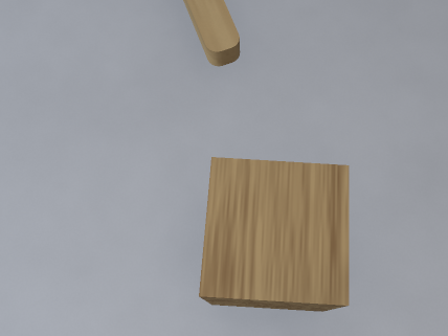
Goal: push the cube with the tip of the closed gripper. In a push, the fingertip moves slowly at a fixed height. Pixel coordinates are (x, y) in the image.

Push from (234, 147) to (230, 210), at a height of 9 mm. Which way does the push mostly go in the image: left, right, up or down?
down

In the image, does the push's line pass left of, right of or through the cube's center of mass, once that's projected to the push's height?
Left of it

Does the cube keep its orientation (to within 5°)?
No.
